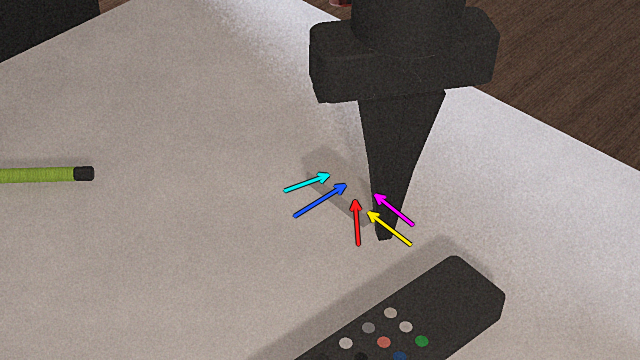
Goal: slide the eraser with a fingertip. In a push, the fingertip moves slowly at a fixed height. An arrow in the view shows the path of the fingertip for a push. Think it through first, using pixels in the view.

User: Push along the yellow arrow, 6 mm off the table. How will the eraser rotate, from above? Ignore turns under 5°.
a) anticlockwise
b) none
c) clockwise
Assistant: Center of mass: [346, 190]
Path: [410, 244] to [369, 213]
Looking along the push, its line passes 3 mm left of the center of mass.
That leaves almost no lever to turn it.
Answer: b
